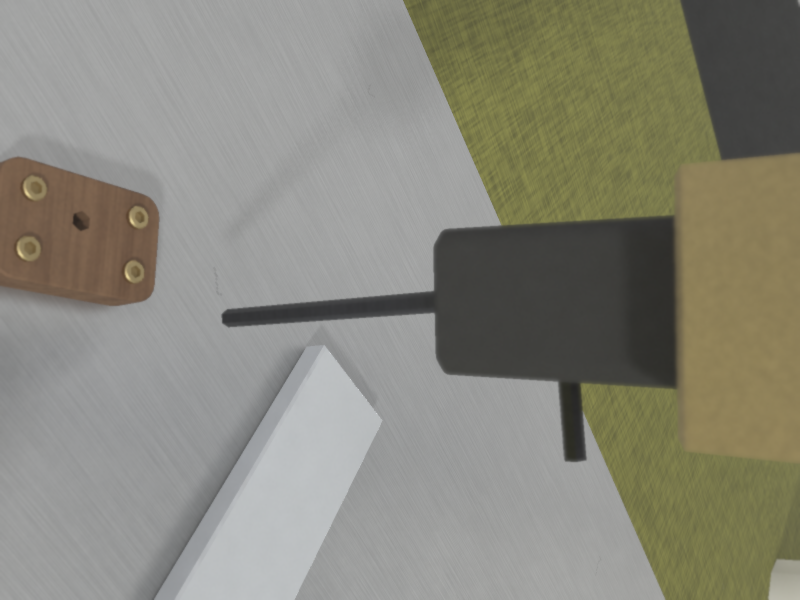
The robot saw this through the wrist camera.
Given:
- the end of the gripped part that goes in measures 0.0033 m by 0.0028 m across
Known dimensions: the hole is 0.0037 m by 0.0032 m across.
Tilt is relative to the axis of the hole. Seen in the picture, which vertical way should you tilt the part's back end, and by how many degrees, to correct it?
Up, 3°

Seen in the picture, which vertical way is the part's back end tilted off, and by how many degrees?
Down, 3°

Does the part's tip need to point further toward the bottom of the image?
Yes

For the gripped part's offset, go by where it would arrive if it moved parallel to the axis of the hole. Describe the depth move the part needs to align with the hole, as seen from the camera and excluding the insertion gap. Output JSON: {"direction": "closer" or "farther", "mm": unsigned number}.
{"direction": "closer", "mm": 13.7}

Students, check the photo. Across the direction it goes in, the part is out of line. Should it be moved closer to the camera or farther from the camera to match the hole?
Closer

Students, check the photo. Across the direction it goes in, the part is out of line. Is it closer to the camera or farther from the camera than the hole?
Farther

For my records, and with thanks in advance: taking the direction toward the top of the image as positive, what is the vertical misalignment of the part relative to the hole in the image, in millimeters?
-22.1 mm

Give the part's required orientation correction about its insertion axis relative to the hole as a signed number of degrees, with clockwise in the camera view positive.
12°

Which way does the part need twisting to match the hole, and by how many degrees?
Clockwise, 12°

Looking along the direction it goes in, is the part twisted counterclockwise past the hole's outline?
Yes.
